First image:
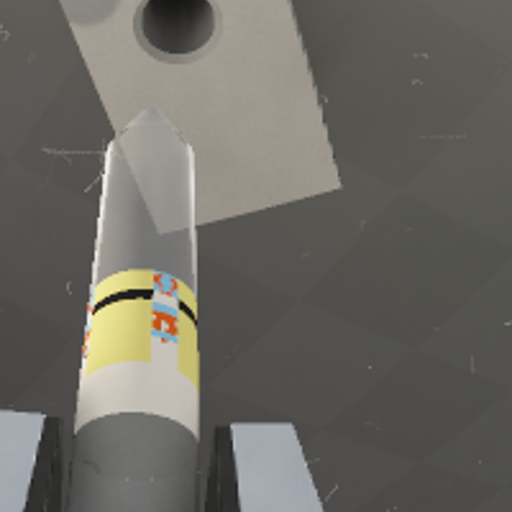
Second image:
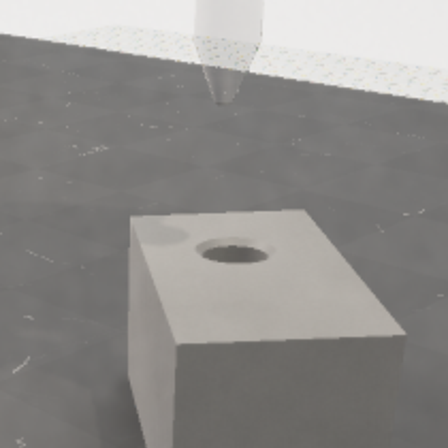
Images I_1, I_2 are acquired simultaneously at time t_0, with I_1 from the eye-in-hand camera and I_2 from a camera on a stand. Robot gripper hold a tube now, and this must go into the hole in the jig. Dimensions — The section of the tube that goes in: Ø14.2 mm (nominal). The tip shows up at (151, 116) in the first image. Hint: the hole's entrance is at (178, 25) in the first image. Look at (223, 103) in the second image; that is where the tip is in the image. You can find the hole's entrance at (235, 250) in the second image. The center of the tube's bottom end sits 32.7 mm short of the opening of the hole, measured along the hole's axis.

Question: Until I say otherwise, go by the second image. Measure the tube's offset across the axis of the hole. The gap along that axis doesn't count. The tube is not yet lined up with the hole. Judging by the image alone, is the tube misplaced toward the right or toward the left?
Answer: Toward the left

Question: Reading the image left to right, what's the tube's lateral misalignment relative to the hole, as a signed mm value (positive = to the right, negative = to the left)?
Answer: -4.6 mm
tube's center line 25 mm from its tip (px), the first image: (147, 206)
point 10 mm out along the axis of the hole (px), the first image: (178, 48)
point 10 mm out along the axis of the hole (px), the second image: (238, 207)
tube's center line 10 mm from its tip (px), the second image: (226, 55)
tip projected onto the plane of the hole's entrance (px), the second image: (215, 250)
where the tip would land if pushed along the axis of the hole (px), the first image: (156, 29)
